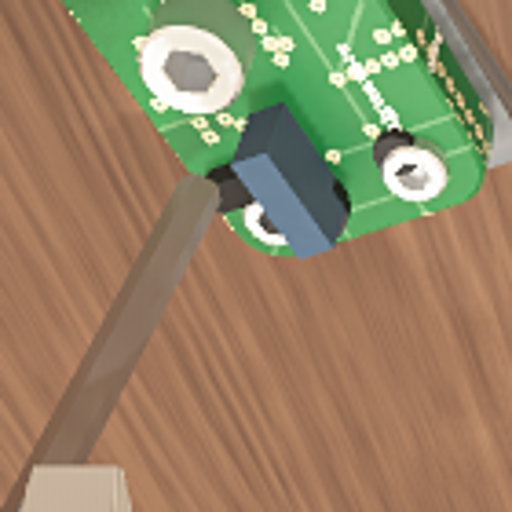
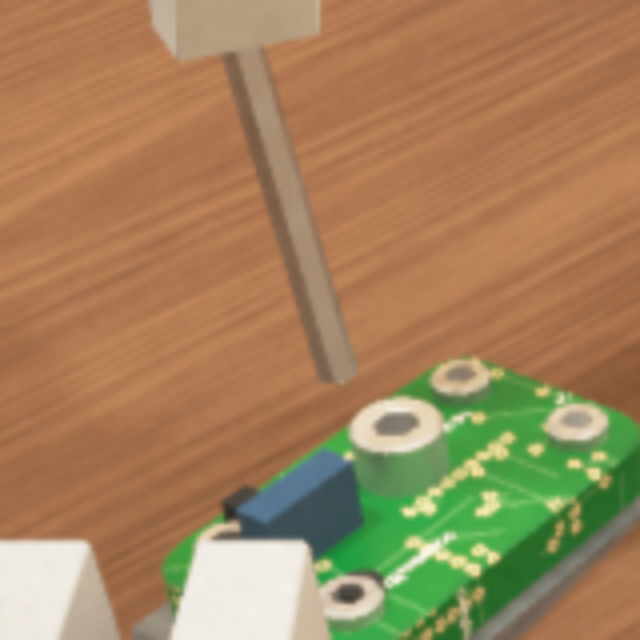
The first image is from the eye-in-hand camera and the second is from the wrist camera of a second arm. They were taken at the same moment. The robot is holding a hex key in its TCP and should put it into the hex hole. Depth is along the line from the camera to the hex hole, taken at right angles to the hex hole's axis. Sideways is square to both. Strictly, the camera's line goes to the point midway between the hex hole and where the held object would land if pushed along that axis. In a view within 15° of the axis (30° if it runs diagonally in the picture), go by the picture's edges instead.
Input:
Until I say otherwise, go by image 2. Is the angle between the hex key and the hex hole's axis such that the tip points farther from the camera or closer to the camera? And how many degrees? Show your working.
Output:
If it were straight, the hex key would be seen about 58° from end-on
It's seen about 64° from end-on
Its tail end leans 64 - 58 = 6° farther from the camera, so its tip points closer to the camera
Answer: 6° closer

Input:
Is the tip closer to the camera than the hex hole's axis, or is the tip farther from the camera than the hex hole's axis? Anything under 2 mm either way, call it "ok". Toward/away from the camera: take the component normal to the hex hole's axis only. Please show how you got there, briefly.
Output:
Image 2: tip at (339, 376), hex hole at (395, 422)
Image 1: tip at (201, 188), hex hole at (189, 73)
Let g be the gap along the axis, d the offset away from image 2's camera, and s the offset to the right in image 2
s ≈ -4.2 mm
In image 2 it looks 4.6 mm out along the axis: 0.83 g + 0.55 d + 0.01 s = 4.6
In image 1 it looks 4.1 mm across the axis (right is positive): -0.99 d - 0.15 s = 4.1
Solving: g = 7.9 mm, d = -3.5 mm
Answer: closer
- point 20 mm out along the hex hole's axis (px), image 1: (123, 236)
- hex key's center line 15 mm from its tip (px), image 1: (130, 323)
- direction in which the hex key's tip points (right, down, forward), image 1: [0.24, -0.77, 0.59]
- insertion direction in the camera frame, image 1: [0.11, -0.74, 0.66]
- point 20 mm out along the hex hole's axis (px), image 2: (365, 227)
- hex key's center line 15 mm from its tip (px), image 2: (292, 218)
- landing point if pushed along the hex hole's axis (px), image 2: (352, 451)
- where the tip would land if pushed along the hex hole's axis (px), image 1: (224, 127)

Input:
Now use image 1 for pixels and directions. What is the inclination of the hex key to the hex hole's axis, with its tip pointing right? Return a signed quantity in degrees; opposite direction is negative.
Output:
5

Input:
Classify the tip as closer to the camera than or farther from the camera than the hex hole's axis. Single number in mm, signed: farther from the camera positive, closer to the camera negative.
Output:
3.7

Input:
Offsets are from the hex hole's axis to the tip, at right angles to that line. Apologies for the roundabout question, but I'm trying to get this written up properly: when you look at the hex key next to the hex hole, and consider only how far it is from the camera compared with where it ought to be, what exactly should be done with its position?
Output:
Move it closer to the camera
